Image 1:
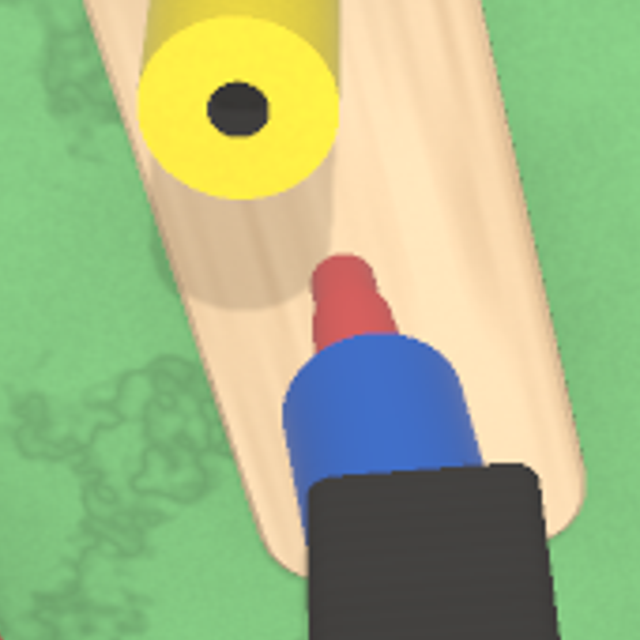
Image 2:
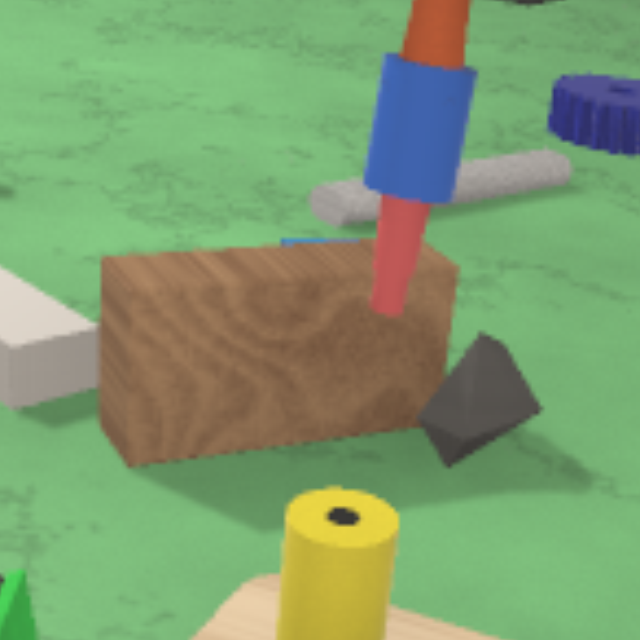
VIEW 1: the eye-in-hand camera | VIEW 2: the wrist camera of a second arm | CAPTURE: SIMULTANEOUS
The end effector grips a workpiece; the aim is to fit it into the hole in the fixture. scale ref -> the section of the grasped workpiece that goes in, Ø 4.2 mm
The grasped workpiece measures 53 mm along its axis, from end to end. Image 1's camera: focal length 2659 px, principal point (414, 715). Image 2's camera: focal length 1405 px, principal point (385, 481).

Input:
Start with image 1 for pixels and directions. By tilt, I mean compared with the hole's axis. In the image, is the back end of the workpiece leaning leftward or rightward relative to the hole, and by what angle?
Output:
Rightward, 7°
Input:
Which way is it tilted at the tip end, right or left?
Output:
left
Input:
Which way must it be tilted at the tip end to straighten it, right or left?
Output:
right
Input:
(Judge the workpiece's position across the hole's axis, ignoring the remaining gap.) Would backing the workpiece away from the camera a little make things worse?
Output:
No
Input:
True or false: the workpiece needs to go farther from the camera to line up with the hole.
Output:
True
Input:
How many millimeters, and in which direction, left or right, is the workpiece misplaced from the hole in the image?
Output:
7.3 mm, right
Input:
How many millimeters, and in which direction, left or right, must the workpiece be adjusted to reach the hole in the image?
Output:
7.3 mm, left
